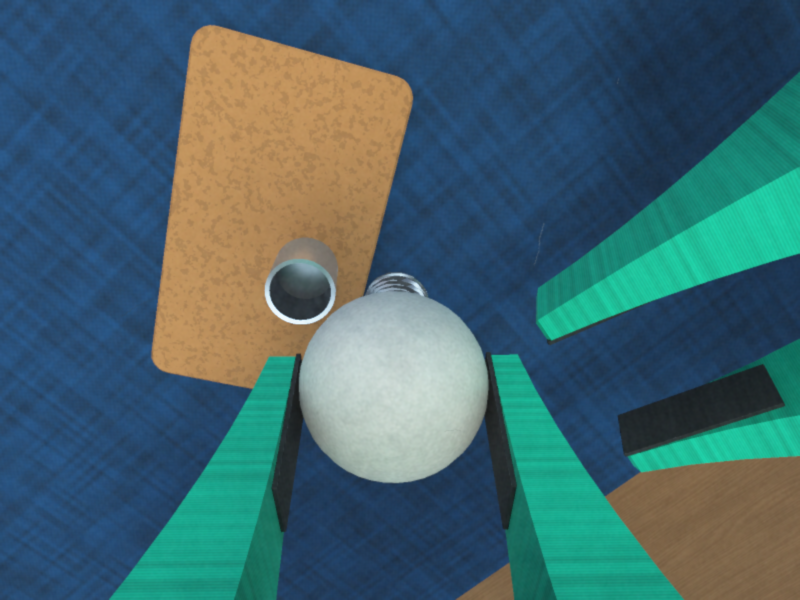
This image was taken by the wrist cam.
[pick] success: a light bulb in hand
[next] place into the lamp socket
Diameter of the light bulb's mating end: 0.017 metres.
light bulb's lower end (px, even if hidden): (396, 301)
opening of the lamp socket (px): (300, 292)
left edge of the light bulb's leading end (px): (366, 298)
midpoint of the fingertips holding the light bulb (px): (393, 374)
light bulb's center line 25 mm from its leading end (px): (394, 350)
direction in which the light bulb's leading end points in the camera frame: [0.01, -0.42, 0.91]
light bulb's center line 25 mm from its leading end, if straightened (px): (403, 343)

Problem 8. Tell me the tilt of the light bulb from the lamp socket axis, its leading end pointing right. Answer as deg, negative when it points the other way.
4.0

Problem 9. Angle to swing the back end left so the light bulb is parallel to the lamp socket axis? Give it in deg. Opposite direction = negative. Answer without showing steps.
-4.0

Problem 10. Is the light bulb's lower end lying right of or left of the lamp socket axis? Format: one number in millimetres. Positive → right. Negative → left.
26.0

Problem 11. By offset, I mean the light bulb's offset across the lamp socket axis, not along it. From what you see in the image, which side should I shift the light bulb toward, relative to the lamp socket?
The left

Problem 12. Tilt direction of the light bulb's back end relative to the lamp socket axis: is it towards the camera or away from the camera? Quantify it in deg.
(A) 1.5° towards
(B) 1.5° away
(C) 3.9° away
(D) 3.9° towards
C

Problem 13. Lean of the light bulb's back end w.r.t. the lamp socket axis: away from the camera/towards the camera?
away

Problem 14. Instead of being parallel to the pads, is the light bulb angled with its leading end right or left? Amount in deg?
1.3° right

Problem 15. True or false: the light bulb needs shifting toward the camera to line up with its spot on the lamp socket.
False
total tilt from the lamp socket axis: 5.5°
